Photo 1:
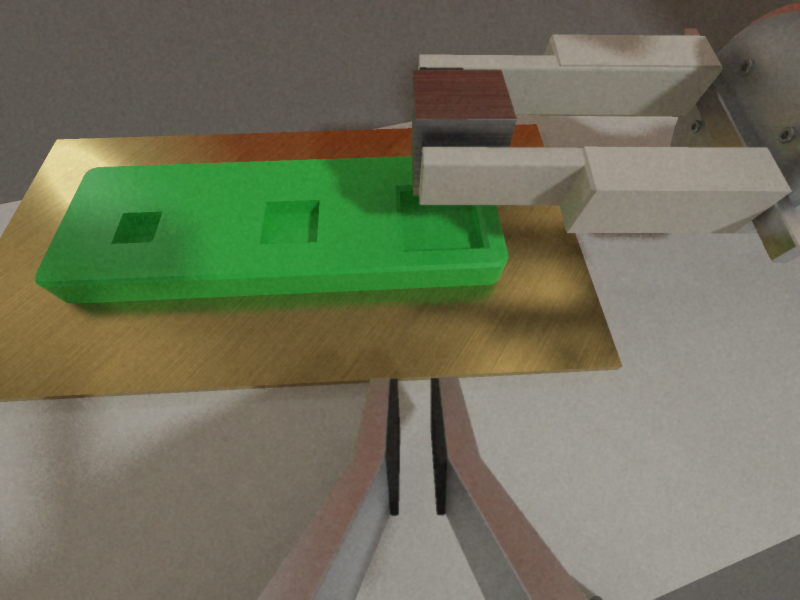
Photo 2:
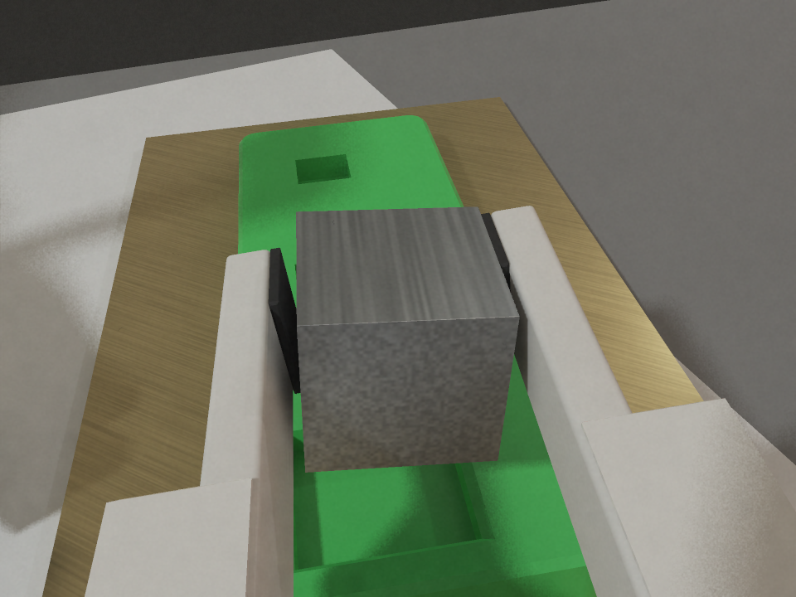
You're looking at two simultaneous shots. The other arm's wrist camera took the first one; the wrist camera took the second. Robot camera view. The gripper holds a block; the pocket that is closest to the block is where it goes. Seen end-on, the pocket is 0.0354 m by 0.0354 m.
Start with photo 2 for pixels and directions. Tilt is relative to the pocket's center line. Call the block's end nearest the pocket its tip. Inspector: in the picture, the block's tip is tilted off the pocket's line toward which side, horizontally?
Left
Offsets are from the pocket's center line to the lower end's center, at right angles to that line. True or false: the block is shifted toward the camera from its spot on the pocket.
True
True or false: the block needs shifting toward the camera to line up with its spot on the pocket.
False
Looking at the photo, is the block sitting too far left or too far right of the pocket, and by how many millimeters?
Too far right, 4.5 mm
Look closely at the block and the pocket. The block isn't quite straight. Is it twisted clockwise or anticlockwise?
clockwise
